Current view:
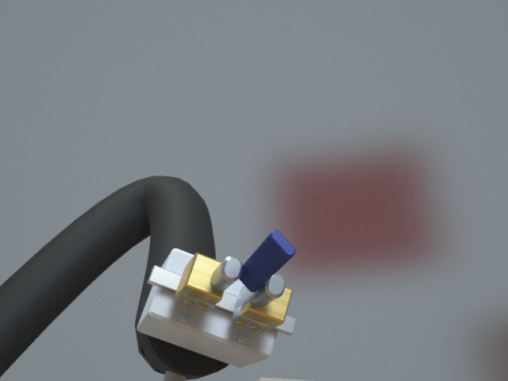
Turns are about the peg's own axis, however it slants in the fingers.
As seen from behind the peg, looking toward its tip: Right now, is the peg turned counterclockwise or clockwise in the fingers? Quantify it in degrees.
Counterclockwise, 30°

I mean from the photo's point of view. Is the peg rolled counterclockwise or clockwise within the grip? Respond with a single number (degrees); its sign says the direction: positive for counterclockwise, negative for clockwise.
-30

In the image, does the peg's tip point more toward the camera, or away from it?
Toward

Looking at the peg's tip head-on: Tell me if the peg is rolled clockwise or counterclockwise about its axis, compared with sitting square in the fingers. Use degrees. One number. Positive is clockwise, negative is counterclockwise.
30

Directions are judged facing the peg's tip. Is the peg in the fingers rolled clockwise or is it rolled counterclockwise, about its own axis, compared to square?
Clockwise
